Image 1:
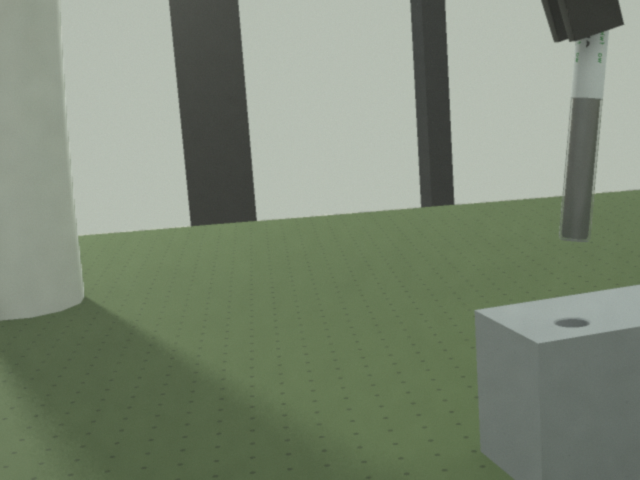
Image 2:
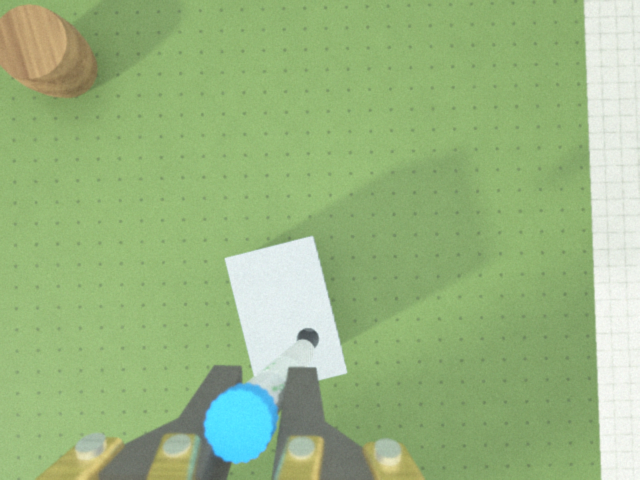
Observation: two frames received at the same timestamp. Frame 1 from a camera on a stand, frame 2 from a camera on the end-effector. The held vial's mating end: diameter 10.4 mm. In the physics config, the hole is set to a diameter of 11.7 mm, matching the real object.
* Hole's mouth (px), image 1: (572, 322)
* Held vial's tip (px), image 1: (574, 240)
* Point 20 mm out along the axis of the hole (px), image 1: (571, 265)
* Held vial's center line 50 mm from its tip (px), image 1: (587, 92)
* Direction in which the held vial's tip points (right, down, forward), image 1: [-0.06, 0.99, 0.10]
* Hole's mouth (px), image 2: (308, 339)
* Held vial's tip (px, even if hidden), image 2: (303, 351)
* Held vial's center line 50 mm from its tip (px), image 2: (282, 374)
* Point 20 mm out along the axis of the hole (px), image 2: (306, 350)
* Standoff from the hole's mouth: 28 mm
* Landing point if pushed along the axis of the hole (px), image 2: (305, 335)
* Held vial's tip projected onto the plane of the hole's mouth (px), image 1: (576, 320)
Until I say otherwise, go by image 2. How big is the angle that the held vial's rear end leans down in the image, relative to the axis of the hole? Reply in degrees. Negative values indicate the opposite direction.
-7.7
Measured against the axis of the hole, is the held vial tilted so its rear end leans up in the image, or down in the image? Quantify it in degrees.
Up, 7.7°
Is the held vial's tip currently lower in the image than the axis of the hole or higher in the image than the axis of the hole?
Higher
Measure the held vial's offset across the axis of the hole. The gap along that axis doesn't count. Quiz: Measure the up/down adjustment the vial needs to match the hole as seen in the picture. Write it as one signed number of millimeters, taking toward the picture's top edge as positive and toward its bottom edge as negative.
-2 mm
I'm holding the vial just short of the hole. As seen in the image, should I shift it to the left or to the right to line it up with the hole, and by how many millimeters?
To the right, 1 mm
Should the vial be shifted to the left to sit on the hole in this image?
No
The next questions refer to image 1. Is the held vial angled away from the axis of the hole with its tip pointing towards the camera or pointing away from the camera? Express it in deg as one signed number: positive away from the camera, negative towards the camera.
-6.8
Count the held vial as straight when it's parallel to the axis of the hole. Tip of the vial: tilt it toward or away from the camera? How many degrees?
Away, 6.8°
